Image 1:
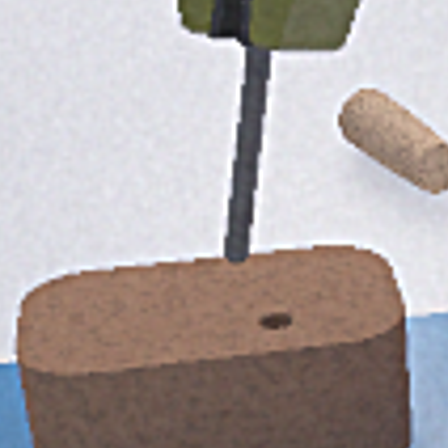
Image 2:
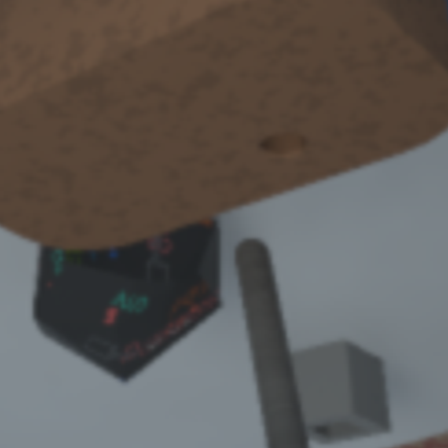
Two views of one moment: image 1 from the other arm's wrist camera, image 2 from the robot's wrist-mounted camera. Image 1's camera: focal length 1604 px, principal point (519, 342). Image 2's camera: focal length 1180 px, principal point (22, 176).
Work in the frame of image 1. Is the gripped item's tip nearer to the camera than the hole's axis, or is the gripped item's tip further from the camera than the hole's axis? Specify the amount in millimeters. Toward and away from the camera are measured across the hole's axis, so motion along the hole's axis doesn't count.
Nearer, 0.4 mm
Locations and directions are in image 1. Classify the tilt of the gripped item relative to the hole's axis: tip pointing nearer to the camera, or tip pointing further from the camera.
Nearer
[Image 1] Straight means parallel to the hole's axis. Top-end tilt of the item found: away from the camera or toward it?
The top end is tilted 12° away from the camera.
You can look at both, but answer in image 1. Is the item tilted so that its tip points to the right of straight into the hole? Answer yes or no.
no
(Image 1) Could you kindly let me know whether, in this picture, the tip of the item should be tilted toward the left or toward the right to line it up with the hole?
The tip should be tilted toward the right.
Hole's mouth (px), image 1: (276, 320)
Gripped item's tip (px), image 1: (235, 264)
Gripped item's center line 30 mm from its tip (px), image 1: (255, 83)
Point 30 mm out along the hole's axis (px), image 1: (260, 154)
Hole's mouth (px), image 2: (284, 145)
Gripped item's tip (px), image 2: (250, 242)
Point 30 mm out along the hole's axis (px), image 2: (304, 379)
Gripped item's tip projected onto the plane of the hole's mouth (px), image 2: (244, 161)
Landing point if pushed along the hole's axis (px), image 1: (241, 325)
